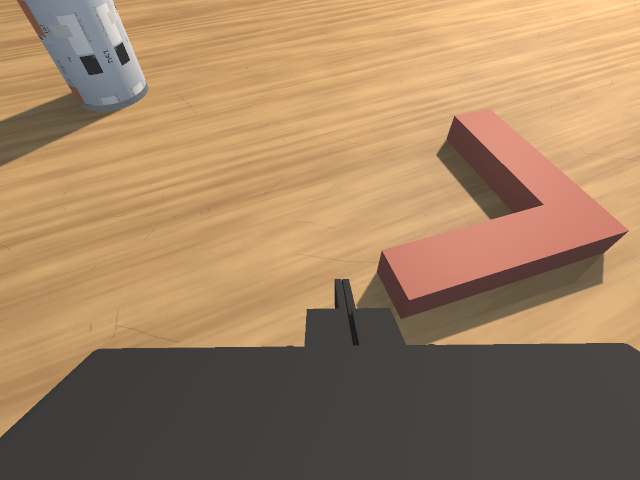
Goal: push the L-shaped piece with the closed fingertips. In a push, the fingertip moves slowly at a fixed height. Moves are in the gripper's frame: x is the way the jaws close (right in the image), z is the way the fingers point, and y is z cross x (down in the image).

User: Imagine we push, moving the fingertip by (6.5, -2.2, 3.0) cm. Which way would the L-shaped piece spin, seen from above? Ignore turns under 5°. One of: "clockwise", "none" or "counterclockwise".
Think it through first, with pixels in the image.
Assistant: The push goes from (341, 291) to (465, 224).
In the image, it goes mostly right.
The center of mass is at (503, 209). Projected to the push's height, it's at (506, 204).
The push's line passes through the center of mass.
Pushing right, through the center of mass, slides it with almost no turn.
Answer: none
